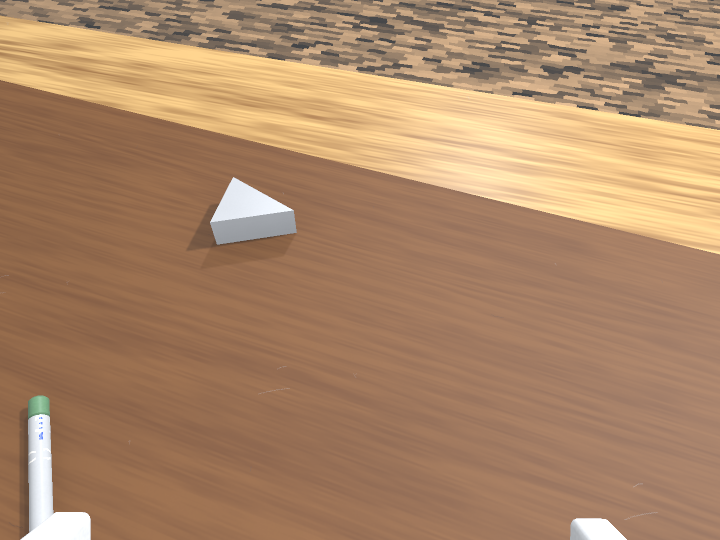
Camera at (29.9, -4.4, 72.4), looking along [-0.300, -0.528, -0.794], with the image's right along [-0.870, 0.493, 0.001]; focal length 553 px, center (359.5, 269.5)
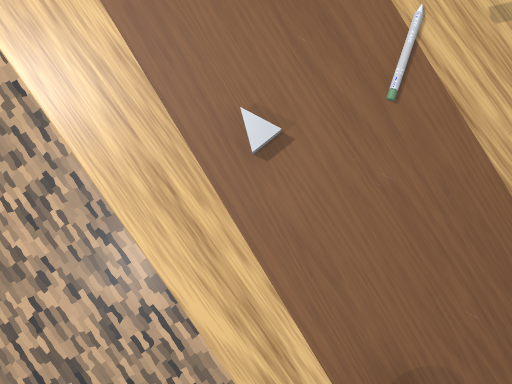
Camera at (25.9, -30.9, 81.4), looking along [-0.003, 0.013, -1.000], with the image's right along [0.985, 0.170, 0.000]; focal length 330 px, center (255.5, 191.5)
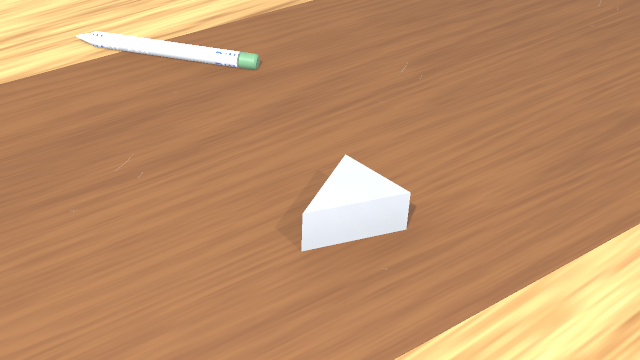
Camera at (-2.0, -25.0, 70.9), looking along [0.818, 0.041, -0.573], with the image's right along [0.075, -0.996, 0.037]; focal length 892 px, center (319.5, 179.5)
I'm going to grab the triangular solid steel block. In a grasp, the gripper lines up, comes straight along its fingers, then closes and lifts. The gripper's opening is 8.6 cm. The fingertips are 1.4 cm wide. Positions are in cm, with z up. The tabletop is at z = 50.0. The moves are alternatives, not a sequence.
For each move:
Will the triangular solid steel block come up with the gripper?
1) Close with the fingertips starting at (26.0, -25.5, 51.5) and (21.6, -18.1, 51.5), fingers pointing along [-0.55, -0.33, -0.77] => No
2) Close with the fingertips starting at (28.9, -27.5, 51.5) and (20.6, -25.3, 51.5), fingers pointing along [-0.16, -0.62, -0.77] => No
